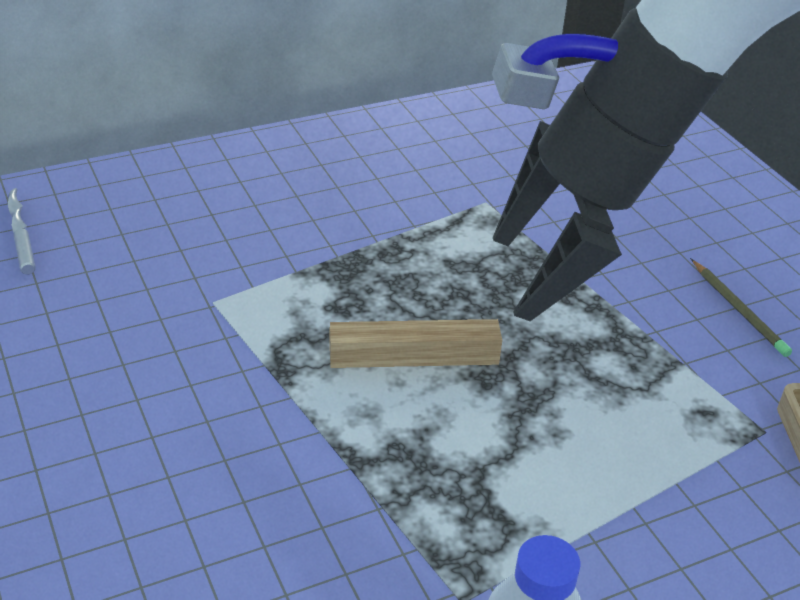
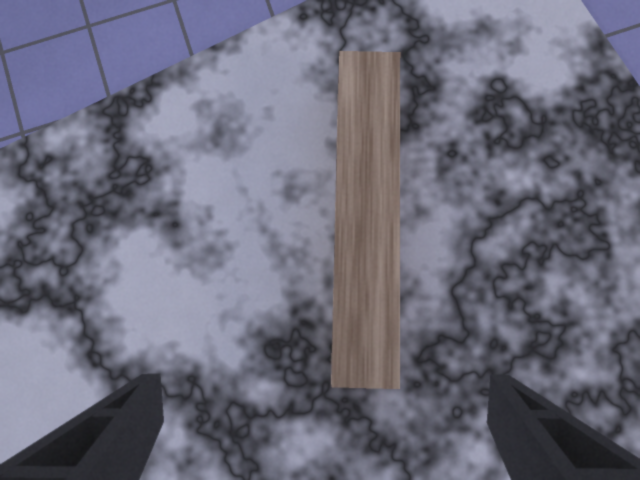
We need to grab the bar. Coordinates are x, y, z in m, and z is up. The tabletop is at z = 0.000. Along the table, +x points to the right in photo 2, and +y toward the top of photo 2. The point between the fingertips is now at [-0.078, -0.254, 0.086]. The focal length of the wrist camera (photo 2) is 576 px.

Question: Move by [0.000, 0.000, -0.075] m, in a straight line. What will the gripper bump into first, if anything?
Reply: Nothing

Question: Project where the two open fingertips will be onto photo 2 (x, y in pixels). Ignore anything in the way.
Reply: [217, 381] and [432, 382]
